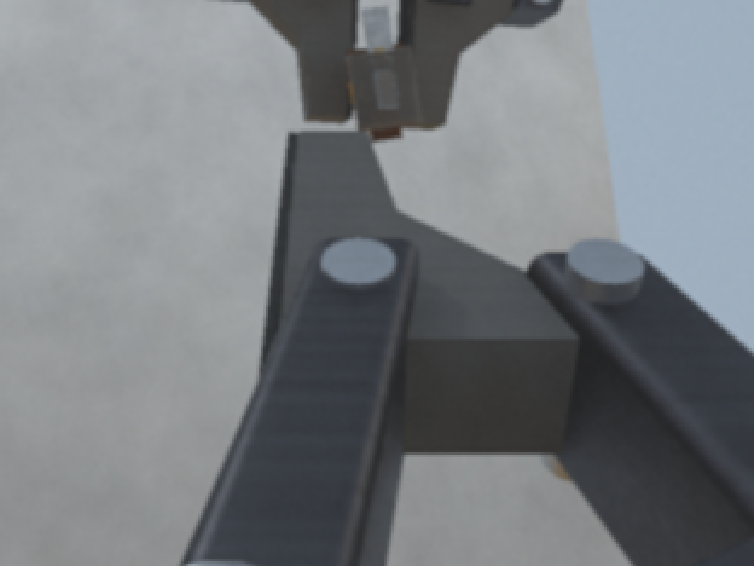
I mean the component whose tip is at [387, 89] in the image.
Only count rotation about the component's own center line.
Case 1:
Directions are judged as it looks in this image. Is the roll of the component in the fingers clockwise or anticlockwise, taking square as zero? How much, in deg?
13 deg anticlockwise
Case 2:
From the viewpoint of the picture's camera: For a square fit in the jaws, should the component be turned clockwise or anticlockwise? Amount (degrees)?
13 deg clockwise
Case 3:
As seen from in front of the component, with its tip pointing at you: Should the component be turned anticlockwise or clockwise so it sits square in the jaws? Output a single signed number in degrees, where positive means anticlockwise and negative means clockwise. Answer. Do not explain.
-13
